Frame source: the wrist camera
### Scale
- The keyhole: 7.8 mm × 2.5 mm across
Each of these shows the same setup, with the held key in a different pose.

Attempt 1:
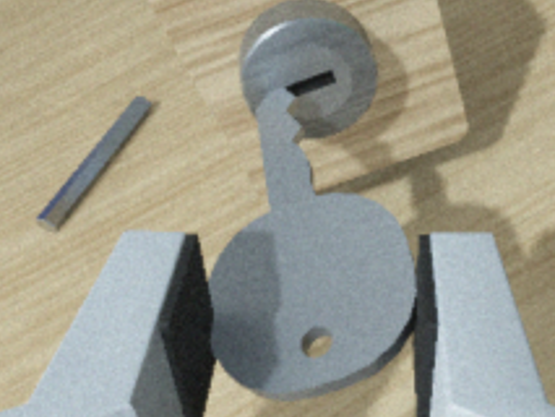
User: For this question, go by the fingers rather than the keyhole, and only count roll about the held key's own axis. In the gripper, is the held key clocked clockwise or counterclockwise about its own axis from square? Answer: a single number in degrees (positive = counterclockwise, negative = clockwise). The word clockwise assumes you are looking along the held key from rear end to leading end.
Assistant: 16
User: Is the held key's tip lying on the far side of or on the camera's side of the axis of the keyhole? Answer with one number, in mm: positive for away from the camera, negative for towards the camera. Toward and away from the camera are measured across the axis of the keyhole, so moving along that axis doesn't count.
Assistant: 0.3
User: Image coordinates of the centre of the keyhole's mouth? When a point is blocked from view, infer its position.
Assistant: (311, 84)

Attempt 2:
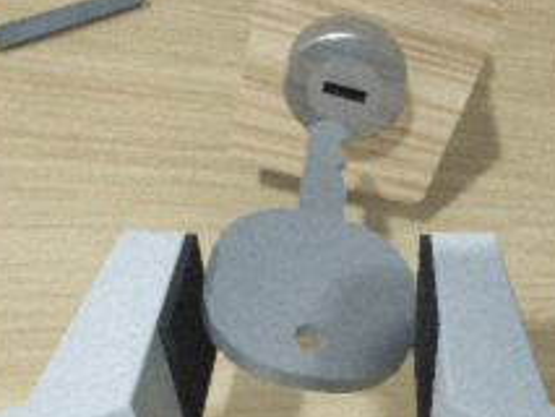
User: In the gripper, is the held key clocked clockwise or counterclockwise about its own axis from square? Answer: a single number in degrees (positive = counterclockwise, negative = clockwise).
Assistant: -16
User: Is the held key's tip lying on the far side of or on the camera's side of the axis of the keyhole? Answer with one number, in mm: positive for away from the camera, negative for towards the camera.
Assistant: -0.1
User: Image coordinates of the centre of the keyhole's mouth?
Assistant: (344, 92)

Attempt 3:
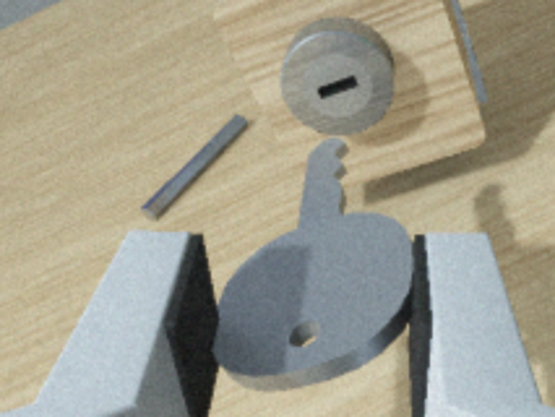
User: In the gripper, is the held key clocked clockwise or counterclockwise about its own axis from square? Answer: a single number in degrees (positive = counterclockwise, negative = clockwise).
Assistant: 21
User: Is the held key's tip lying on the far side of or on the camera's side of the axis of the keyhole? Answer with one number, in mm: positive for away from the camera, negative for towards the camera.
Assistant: 0.0
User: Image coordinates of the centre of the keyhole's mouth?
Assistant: (337, 87)

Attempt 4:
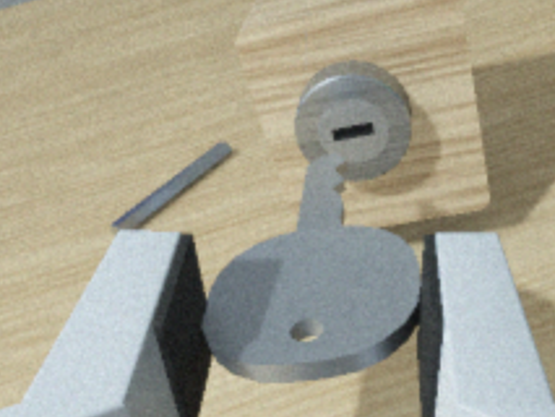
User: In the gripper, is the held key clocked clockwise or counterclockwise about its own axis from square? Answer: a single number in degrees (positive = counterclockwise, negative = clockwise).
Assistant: 9
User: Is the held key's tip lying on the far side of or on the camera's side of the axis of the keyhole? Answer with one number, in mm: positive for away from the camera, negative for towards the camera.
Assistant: -0.3
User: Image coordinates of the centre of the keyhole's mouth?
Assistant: (353, 131)

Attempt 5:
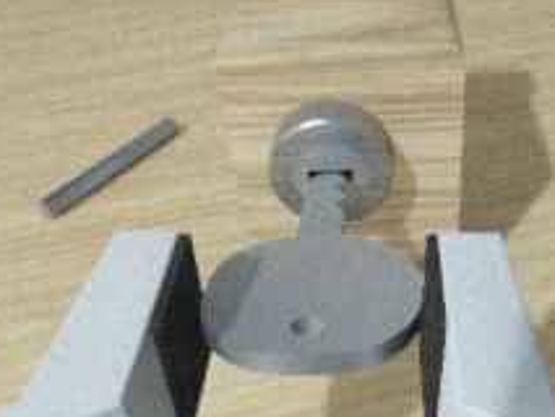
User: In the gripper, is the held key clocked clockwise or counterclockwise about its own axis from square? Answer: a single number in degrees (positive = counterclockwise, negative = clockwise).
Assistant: 1
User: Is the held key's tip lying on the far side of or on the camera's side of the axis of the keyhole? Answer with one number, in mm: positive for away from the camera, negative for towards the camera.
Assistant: 0.1
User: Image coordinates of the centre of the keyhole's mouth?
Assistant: (330, 176)

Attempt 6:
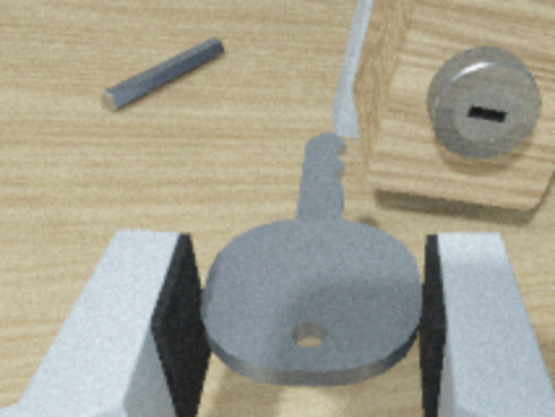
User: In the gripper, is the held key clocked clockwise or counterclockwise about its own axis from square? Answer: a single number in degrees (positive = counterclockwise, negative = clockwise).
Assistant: -2
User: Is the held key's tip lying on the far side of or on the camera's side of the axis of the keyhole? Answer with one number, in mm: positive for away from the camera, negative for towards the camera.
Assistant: -15.7
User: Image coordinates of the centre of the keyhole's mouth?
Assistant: (487, 114)
